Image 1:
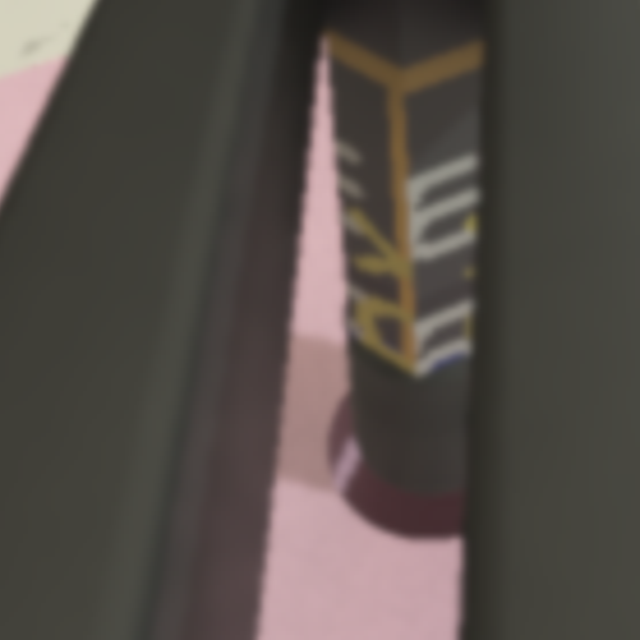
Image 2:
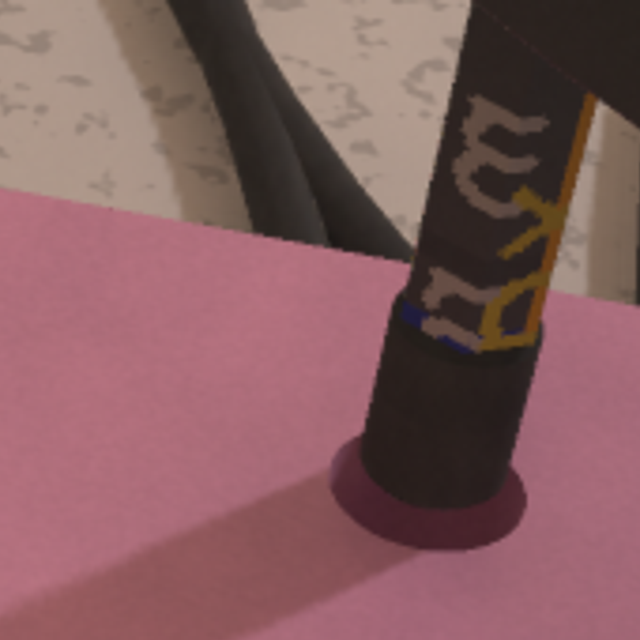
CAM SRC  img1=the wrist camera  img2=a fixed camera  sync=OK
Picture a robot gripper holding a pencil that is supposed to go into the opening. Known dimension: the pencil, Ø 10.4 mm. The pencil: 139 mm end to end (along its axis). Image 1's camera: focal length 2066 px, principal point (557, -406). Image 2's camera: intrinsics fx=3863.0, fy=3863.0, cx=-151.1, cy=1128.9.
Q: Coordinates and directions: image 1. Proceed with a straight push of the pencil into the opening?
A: Yes. It's lined up and straight, so push it straight in.
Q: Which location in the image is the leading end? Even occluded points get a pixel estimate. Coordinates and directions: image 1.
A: (432, 428)
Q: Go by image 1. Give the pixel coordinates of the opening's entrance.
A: (433, 440)
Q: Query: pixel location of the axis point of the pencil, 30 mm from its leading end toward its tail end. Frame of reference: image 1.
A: (419, 129)
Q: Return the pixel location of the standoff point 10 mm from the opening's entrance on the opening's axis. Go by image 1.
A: (429, 349)
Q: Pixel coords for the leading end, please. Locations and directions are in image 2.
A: (430, 472)
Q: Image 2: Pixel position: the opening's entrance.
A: (427, 487)
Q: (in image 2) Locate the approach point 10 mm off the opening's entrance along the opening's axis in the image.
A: (455, 371)
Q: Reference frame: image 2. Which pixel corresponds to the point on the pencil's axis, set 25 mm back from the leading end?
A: (505, 168)
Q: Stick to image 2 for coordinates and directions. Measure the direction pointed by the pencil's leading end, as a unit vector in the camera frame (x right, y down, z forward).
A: [-0.08, 0.66, 0.74]
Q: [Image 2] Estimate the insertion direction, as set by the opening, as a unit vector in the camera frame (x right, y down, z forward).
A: [-0.08, 0.67, 0.74]
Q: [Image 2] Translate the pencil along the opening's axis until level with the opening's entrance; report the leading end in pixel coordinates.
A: (427, 487)
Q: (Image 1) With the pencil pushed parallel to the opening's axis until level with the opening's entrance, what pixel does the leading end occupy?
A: (433, 439)
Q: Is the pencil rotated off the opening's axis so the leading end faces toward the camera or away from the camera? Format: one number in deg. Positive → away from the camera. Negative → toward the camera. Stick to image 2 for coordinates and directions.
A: 0
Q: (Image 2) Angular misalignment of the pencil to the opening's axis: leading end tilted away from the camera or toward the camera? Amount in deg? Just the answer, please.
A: 0°
